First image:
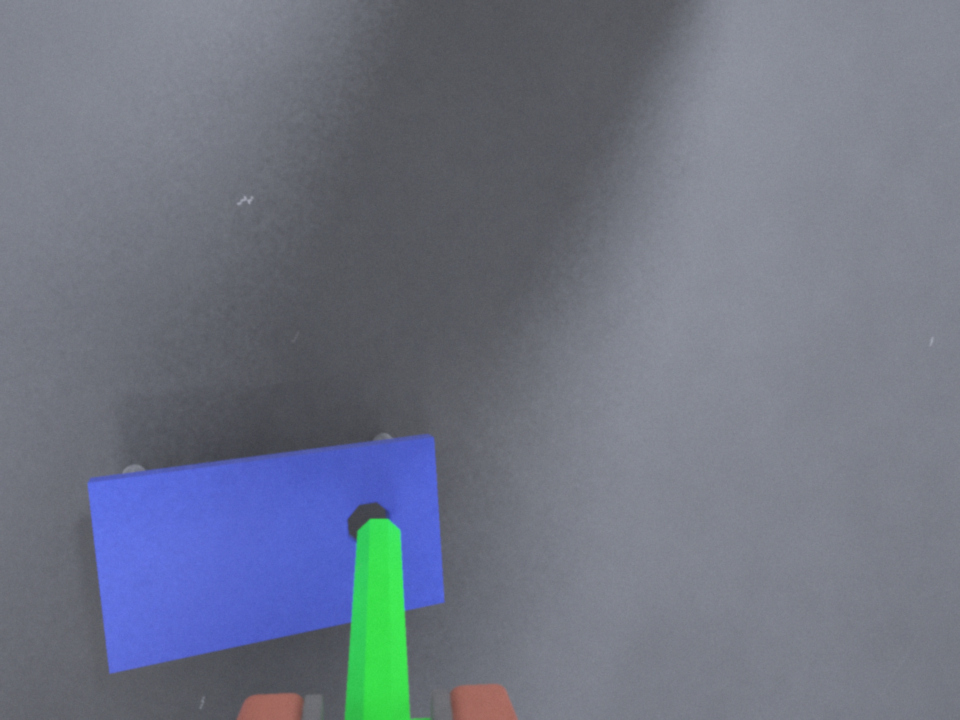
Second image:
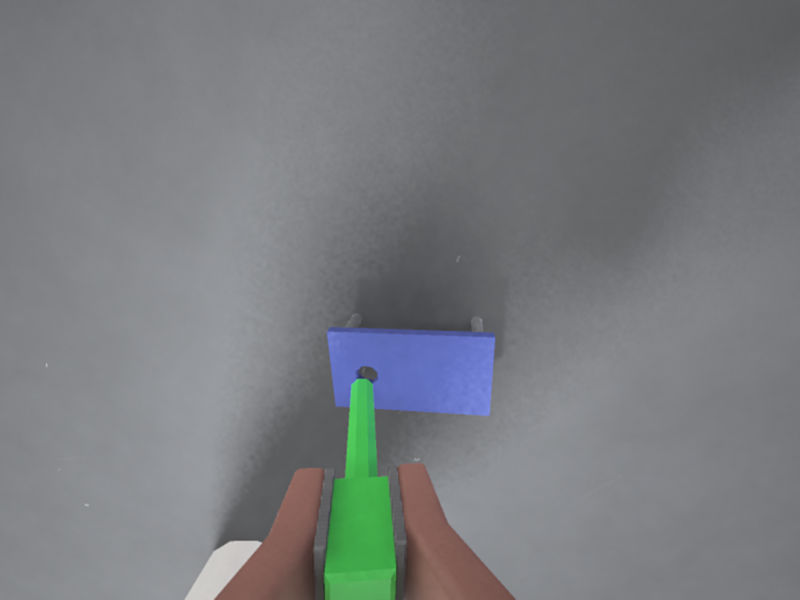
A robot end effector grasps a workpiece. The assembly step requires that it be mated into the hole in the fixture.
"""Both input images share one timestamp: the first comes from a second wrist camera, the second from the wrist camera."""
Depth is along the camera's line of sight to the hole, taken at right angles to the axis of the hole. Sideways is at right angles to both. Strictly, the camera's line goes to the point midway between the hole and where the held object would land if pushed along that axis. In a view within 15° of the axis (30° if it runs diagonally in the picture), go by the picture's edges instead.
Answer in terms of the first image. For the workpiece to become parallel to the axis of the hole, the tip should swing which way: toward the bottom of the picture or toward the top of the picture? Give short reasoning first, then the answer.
Tip at (378, 537)
30 mm back along its center line: (378, 626)
If it were straight, that would be at (421, 595)
The difference has a component of 27.6 px toward the bottom of the picture
At about 6.02 px/mm, that's 27.6 / 6.02 = 4.6 mm
Its rear end leans asin(4.6 / 30) = 9° that way, so its tip points toward the top of the picture
Answer: Down
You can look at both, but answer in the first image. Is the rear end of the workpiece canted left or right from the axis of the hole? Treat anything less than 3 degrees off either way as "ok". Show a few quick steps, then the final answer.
Tip at (378, 537)
30 mm back along its center line: (378, 626)
If it were straight, that would be at (421, 595)
The difference has a component of 42.5 px left
At about 6.12 px/mm, that's 42.5 / 6.12 = 6.9 mm
Its rear end leans asin(6.9 / 30) = 13° that way, so its tip points right
Answer: Left
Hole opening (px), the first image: (369, 524)
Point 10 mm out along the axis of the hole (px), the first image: (380, 539)
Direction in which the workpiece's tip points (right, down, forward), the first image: [-0.11, -0.24, 0.96]
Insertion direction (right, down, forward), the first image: [-0.35, -0.08, 0.93]
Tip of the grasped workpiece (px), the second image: (362, 388)
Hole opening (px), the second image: (366, 375)
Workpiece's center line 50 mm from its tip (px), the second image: (361, 474)
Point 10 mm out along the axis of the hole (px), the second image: (361, 389)
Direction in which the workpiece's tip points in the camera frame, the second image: [-0.11, -0.24, 0.96]
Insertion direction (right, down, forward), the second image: [0.13, -0.37, 0.92]
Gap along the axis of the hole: 8.8 mm
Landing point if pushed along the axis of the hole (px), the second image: (367, 375)
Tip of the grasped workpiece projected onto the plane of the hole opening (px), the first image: (369, 524)
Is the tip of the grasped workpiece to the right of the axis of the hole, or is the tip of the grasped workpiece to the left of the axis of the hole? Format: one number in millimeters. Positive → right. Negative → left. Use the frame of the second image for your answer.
0.1
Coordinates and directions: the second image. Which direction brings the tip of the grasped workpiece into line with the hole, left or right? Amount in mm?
Left, 0.1 mm
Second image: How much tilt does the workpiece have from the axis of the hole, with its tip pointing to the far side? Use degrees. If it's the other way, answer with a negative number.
13
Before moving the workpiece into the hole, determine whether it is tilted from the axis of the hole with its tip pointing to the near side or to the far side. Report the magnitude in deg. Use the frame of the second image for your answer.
Far side, 13 degrees
